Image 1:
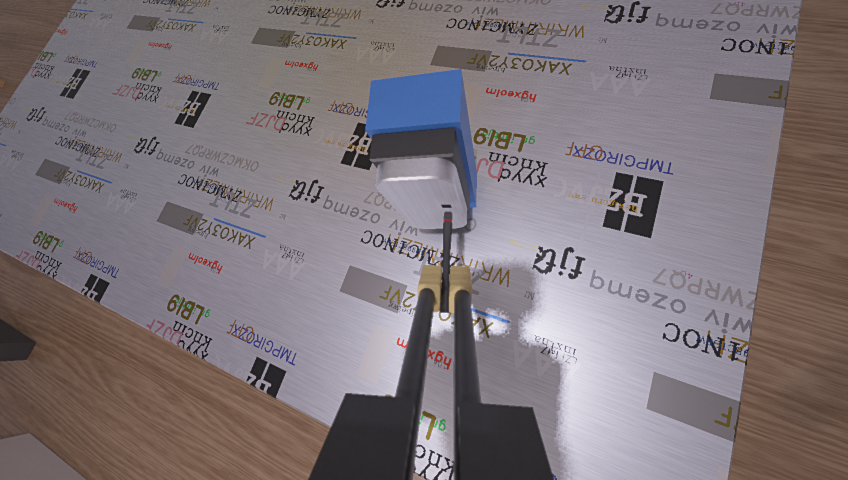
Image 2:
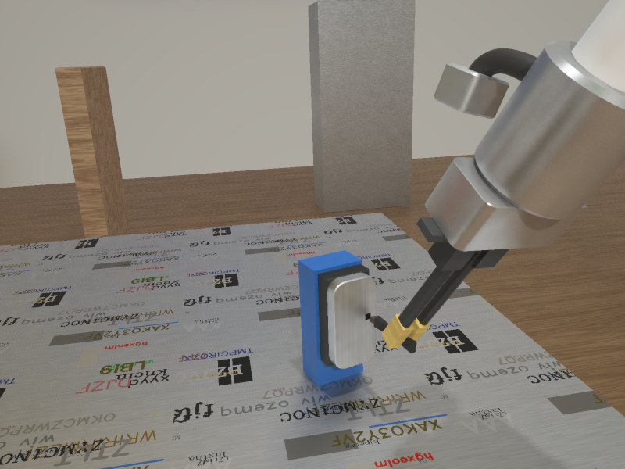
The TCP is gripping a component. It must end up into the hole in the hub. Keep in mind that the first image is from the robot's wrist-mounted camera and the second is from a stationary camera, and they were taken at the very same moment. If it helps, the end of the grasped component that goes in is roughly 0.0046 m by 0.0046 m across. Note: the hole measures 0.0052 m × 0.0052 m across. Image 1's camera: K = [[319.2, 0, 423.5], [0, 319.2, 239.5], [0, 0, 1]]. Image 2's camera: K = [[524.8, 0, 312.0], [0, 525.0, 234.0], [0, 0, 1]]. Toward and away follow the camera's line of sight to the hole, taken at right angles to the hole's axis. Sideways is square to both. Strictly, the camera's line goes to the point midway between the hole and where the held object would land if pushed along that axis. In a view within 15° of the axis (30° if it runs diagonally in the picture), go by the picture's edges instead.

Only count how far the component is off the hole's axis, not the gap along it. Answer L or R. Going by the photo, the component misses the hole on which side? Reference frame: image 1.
R

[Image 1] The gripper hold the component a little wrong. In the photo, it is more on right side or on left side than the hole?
Right side

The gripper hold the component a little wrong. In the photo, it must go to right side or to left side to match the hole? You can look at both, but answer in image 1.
Left side
